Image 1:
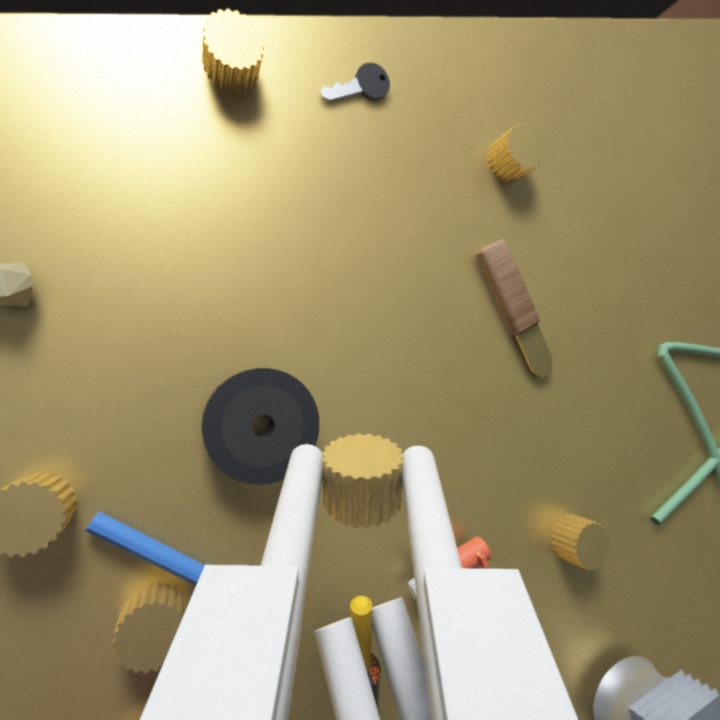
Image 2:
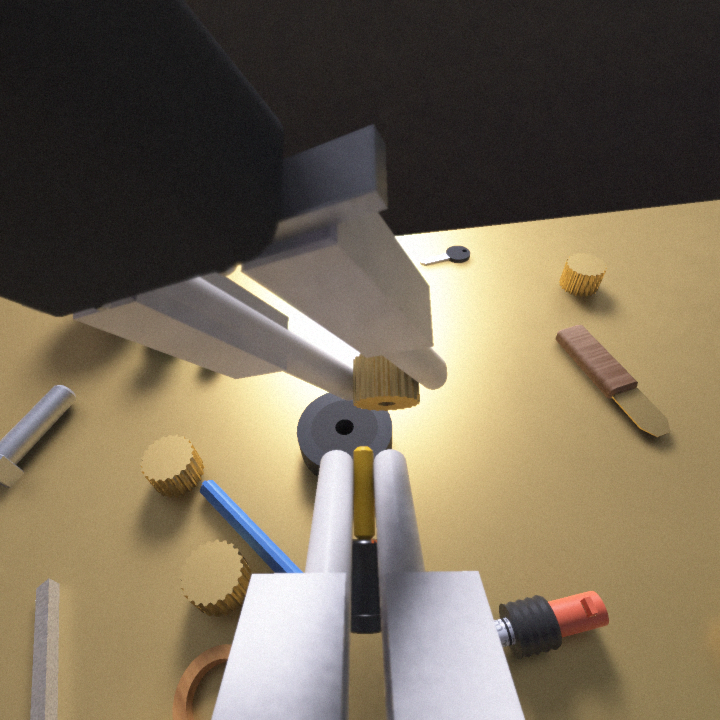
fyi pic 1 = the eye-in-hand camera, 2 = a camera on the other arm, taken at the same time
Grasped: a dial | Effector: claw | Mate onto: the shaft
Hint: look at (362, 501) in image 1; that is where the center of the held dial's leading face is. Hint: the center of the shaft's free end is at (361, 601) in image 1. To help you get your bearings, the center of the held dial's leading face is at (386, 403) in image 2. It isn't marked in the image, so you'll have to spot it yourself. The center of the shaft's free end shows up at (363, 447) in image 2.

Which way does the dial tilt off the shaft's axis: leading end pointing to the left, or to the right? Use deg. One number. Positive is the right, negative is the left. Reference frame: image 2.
0.0

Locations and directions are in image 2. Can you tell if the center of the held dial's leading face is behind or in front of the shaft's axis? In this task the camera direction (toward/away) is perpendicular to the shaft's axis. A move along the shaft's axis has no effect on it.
Behind

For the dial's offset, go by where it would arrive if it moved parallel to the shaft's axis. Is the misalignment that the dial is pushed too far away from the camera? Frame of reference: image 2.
Yes

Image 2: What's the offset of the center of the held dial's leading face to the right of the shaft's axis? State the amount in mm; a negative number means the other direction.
9.6
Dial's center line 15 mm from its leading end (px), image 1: (362, 465)
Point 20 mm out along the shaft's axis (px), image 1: (361, 554)
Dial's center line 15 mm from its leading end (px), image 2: (385, 370)
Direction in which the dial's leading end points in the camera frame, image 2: [0.01, 0.95, -0.32]
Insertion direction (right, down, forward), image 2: [0.01, 0.95, -0.32]
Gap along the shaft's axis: 21.2 mm
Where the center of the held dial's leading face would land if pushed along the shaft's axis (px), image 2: (388, 454)
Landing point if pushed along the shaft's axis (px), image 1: (361, 546)

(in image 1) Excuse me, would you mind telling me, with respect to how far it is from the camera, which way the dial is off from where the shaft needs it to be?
Too far from the camera

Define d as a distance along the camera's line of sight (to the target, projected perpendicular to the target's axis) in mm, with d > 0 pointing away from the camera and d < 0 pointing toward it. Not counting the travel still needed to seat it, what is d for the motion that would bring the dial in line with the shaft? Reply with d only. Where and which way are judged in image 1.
-24.4
